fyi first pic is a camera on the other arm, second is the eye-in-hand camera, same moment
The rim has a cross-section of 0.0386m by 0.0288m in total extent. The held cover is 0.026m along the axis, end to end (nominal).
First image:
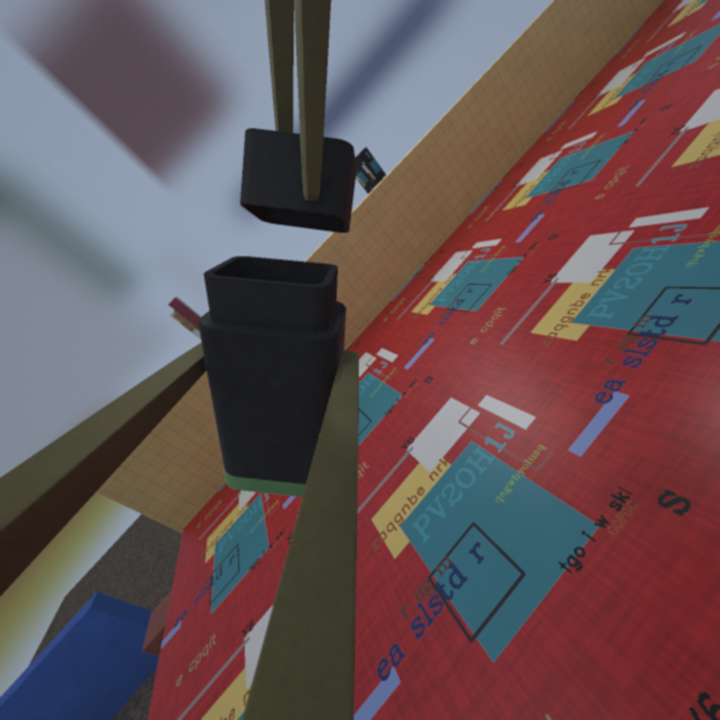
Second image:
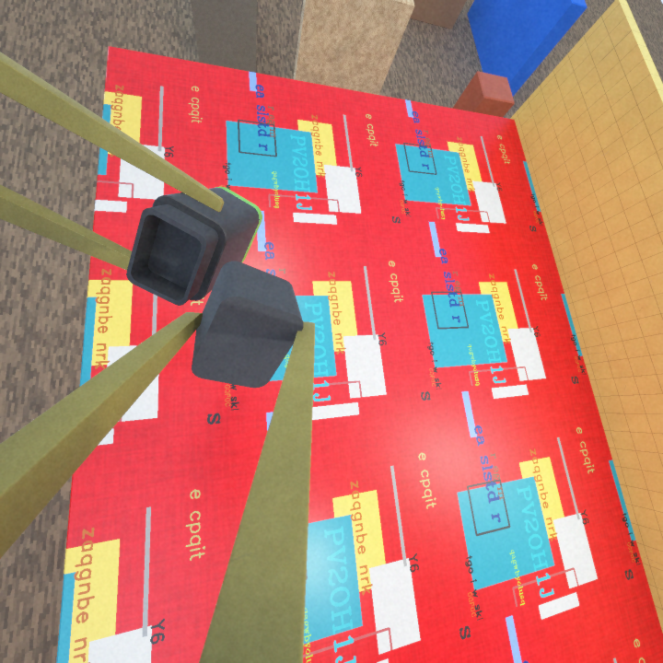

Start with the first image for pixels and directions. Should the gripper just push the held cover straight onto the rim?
Not yet. Tilt the held cover's back end 7° left and 19° toward the camera, pivoting on its leading end. Shift the held cover 8.7 mm left and 40.8 mm toward the camera. Then slide it straight on.
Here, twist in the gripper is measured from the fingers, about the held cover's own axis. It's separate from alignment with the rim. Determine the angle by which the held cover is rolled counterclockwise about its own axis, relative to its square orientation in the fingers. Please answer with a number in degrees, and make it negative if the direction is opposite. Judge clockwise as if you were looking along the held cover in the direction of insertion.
-28
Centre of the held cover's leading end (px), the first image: (298, 219)
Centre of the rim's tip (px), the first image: (276, 269)
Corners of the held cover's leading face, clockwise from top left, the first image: (234, 201), (343, 215), (350, 234), (263, 222)
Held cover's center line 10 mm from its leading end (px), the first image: (301, 194)
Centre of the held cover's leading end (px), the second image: (244, 309)
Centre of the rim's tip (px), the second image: (165, 260)
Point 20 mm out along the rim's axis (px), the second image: (139, 273)
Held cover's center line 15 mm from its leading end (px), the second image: (246, 330)
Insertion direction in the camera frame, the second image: [0.03, -0.47, 0.88]
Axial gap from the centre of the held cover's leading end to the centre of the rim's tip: 10.5 mm
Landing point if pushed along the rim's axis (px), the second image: (251, 300)
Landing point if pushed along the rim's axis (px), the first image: (299, 245)
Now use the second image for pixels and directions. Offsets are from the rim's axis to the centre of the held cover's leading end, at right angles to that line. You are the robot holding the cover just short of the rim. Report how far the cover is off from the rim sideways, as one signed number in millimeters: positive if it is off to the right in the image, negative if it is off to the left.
+37.1 mm
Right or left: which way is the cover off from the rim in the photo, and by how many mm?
Right, 37.1 mm
